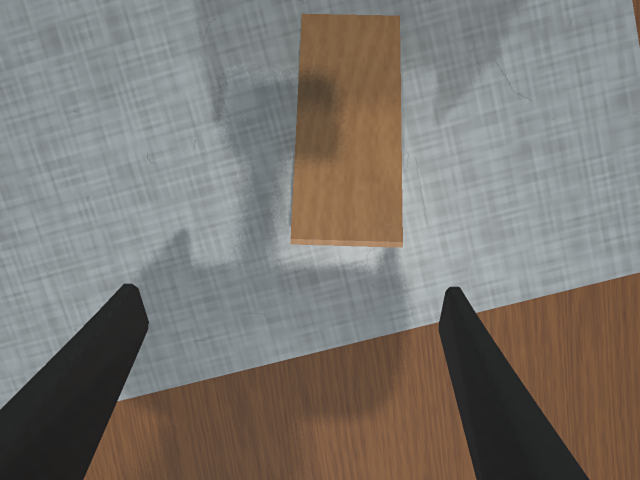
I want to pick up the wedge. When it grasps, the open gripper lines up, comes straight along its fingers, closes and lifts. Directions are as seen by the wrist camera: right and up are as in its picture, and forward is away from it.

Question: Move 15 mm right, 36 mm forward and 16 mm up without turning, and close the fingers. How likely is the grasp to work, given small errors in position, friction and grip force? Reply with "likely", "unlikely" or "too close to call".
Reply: too close to call

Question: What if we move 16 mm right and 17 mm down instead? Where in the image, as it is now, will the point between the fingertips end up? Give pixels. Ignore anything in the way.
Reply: (349, 368)
